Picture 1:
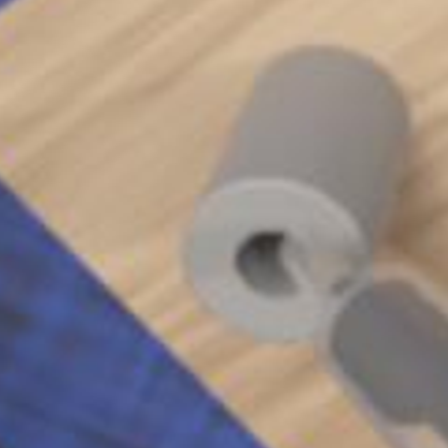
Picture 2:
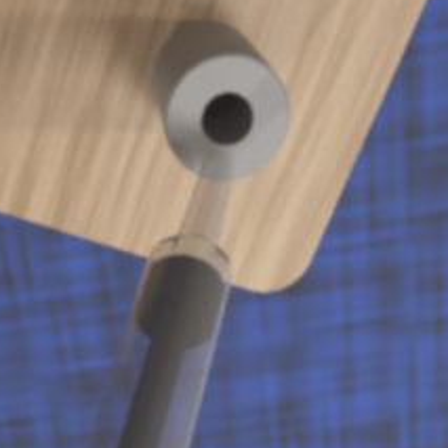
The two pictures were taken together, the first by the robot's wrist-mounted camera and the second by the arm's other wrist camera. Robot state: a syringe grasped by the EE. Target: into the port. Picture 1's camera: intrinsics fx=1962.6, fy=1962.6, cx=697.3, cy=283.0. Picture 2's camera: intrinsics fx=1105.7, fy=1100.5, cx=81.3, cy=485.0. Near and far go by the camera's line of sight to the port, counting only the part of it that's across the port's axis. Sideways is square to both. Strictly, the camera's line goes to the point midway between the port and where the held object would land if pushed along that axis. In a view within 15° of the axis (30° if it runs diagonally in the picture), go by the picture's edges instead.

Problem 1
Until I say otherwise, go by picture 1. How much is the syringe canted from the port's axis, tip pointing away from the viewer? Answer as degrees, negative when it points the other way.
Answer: +20

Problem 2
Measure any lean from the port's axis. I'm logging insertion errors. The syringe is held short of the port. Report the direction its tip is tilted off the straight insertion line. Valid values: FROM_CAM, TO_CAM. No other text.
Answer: FROM_CAM

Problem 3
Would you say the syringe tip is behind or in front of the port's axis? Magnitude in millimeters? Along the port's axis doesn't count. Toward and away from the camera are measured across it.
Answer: In front, 4 mm

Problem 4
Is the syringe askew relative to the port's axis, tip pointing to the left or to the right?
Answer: Left

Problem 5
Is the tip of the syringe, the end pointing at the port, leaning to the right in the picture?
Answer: No
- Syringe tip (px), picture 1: (305, 250)
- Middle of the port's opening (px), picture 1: (274, 264)
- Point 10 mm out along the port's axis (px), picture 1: (250, 327)
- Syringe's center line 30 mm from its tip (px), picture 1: (425, 376)
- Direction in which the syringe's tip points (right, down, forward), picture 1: [-0.44, -0.30, 0.85]
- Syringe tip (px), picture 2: (220, 161)
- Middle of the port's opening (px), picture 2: (227, 119)
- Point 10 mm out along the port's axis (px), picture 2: (237, 138)
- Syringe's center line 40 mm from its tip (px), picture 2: (151, 402)
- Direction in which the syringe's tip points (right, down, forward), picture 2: [0.25, -0.79, 0.56]
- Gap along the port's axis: 3 mm
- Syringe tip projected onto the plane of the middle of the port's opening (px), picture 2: (218, 155)
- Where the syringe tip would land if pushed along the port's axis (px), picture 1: (311, 232)

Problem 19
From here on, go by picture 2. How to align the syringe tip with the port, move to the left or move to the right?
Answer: Right

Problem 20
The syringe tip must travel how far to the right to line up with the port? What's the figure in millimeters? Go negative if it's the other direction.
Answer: +1
